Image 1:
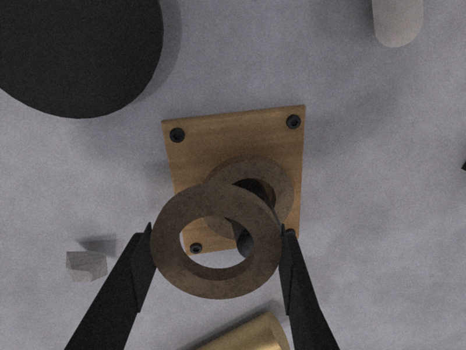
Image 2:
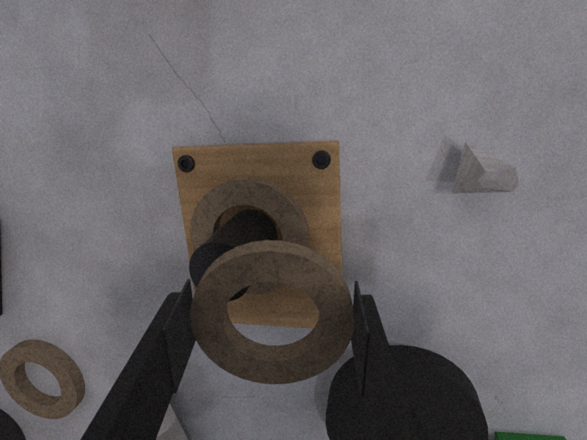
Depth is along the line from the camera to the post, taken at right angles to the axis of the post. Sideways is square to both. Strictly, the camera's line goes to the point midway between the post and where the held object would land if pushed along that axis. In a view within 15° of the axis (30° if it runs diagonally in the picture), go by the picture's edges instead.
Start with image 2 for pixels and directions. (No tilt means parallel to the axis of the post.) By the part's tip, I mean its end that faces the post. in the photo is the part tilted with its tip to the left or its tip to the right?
left
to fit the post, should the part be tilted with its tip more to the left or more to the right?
right
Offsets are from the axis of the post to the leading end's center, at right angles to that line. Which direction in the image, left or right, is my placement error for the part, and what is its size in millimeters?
Right, 18 mm
